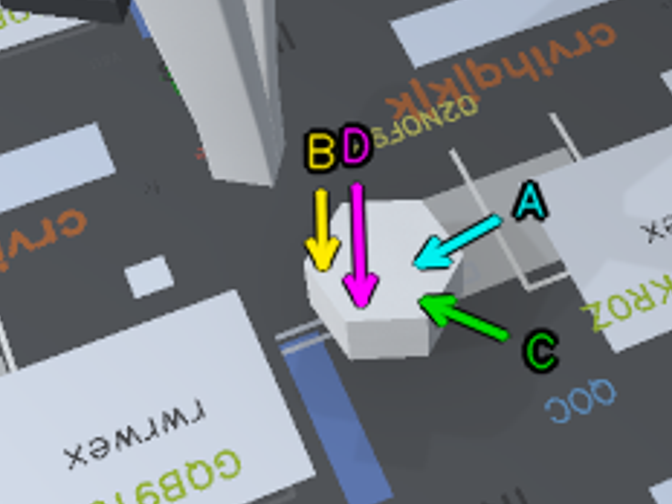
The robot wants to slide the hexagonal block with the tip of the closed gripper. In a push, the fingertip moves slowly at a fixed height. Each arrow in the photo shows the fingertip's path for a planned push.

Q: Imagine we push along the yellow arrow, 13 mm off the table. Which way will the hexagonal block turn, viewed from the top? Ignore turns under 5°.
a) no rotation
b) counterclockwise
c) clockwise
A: b
